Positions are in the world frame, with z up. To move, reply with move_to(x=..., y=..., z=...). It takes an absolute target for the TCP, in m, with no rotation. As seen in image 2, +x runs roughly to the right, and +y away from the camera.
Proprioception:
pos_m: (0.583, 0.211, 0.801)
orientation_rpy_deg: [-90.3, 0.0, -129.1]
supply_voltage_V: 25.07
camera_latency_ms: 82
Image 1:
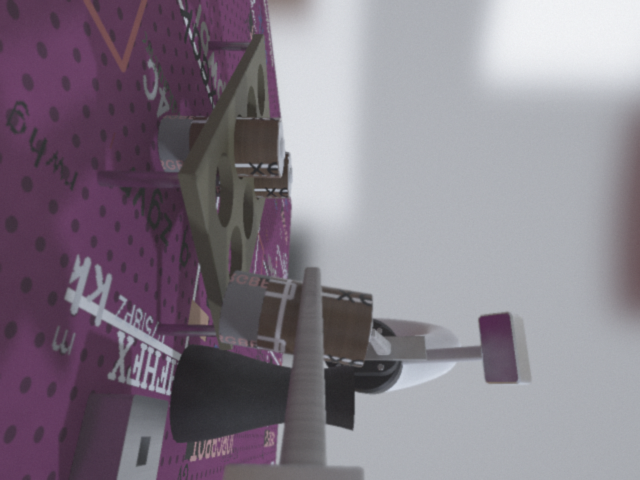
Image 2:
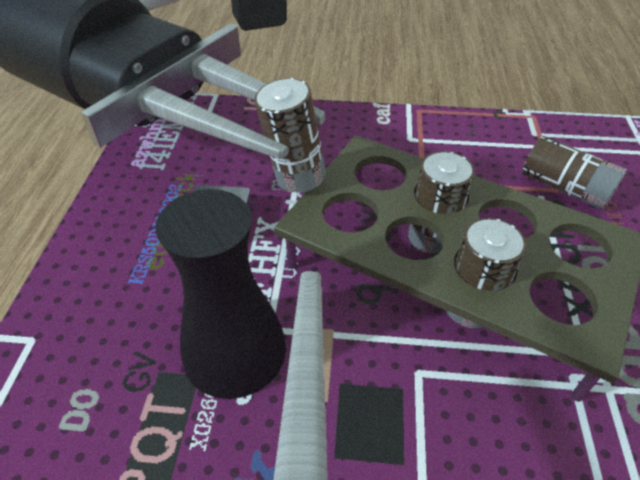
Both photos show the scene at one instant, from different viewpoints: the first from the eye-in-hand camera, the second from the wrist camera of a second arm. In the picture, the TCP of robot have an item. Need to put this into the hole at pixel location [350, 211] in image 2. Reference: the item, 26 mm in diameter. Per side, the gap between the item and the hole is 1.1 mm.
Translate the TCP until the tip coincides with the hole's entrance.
move_to(x=0.606, y=0.186, z=0.797)
